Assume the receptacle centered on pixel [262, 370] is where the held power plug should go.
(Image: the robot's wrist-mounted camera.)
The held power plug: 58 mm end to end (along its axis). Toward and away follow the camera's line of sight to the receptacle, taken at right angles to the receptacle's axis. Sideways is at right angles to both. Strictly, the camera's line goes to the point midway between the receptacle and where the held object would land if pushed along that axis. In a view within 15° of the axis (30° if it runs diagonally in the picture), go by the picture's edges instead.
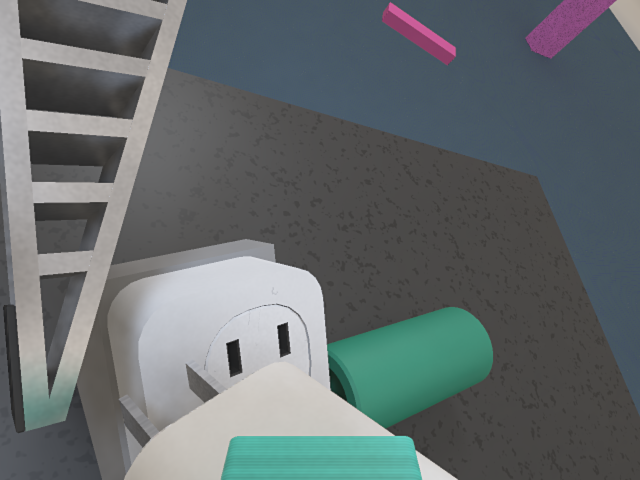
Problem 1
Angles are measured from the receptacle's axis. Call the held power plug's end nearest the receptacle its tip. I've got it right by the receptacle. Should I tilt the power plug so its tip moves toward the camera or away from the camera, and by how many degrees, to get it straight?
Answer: Tip away from the camera, 15°
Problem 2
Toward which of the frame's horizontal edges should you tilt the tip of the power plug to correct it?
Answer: Toward the bottom edge
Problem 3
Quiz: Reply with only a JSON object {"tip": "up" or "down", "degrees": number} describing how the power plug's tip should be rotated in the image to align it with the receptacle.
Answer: {"tip": "down", "degrees": 2}
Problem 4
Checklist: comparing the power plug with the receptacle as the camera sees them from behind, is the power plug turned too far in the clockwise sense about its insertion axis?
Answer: No
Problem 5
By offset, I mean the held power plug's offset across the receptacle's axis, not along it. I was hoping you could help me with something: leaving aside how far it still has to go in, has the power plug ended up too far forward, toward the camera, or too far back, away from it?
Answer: forward
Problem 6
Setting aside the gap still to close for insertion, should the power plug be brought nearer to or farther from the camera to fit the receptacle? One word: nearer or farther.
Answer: farther
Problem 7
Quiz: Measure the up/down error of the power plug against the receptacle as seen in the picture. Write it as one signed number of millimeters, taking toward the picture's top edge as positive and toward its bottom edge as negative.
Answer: -17.8 mm
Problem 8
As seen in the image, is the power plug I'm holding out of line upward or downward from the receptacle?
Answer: downward
